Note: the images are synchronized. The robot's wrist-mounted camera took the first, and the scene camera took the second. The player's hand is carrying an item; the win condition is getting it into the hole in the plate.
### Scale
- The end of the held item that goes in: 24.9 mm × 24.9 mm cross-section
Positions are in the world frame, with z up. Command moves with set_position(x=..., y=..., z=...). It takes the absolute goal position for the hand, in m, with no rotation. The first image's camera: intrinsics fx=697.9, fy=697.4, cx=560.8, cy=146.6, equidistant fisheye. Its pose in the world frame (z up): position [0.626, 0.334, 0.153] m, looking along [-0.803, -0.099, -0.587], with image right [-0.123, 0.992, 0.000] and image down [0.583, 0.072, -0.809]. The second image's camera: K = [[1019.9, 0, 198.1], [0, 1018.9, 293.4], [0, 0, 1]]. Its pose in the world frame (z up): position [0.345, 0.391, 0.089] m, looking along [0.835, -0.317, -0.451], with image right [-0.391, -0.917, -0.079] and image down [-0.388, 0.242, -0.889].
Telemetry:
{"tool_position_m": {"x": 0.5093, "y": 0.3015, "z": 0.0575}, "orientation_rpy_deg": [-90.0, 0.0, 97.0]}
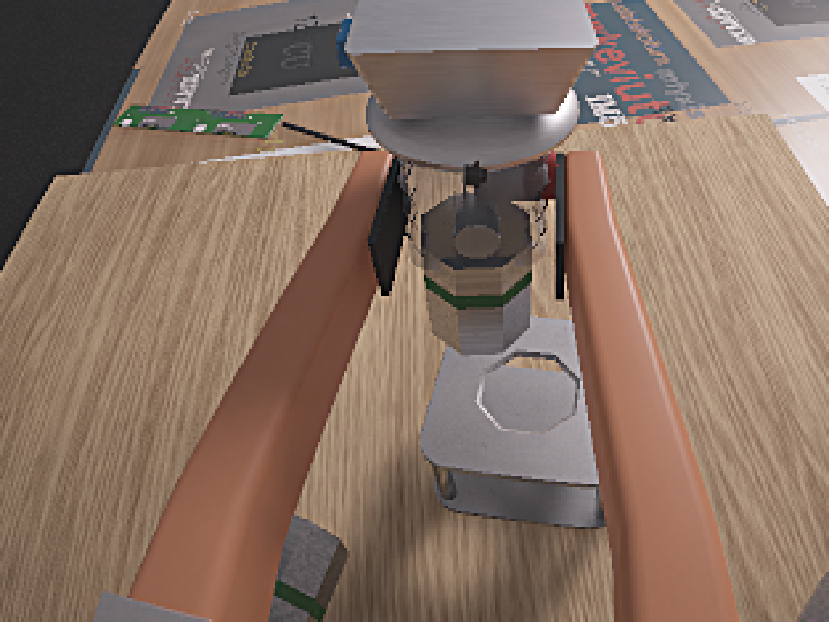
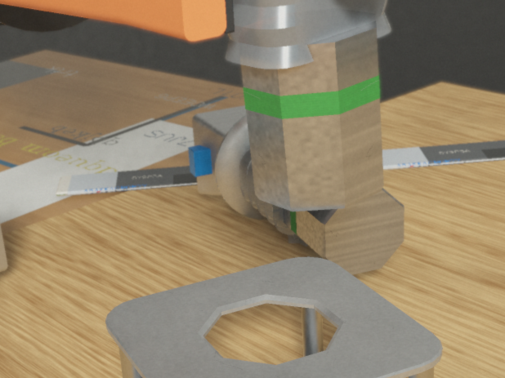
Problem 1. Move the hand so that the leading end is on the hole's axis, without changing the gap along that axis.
set_position(x=0.5105, y=0.3134, z=0.0575)
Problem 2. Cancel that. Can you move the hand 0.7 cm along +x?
set_position(x=0.5163, y=0.3015, z=0.0575)
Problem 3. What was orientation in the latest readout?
[-90.0, 0.0, 97.0]
